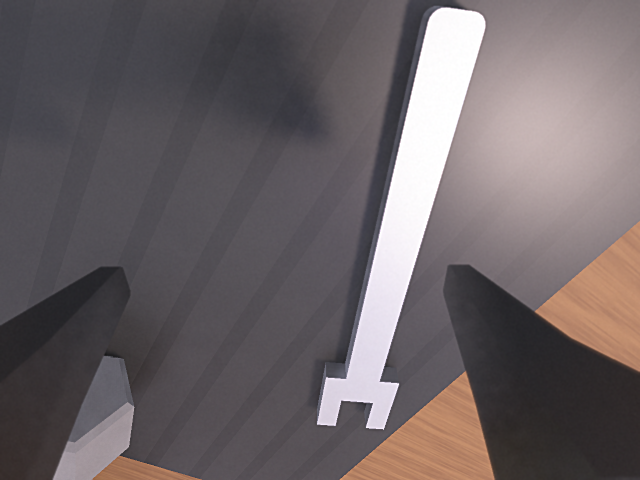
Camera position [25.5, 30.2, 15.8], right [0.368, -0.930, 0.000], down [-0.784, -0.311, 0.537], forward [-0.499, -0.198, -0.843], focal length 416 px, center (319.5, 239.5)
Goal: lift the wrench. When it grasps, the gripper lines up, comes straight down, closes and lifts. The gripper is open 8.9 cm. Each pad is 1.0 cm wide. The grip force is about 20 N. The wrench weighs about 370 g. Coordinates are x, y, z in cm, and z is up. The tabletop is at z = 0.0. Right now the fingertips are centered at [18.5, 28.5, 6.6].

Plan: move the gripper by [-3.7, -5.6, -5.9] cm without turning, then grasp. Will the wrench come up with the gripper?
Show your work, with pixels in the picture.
Open fingertips: [286, 294] and [475, 293]
Their height above the table: 0.7 cm
Way in: clear.
The fingers overlap it by 0.4 cm from their tips.
Width at the pads: 1.8 cm
Once gripped, the pads press on it about 5° from head-on.
Weight: about 370 g
Center of mass: [382, 292], 0.0 cm horizontally from the middle of where it's gripped
The pads can hold that.
Answer: Yes.
